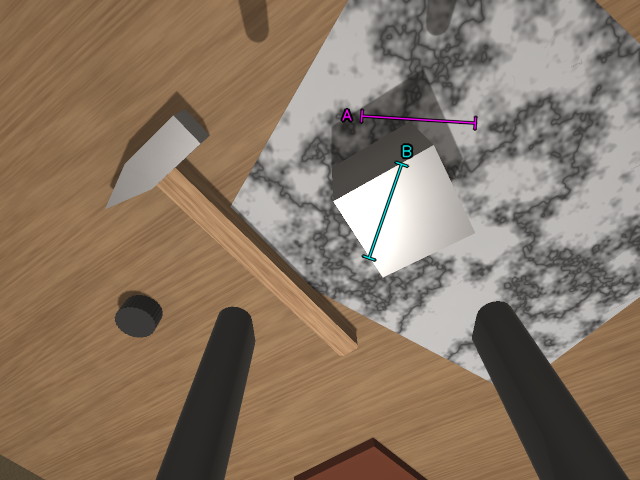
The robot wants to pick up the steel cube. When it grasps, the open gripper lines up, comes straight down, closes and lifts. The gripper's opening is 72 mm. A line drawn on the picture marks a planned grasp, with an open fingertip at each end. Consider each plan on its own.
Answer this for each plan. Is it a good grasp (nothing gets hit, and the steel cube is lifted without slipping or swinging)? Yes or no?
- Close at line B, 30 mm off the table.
No
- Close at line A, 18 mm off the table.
No
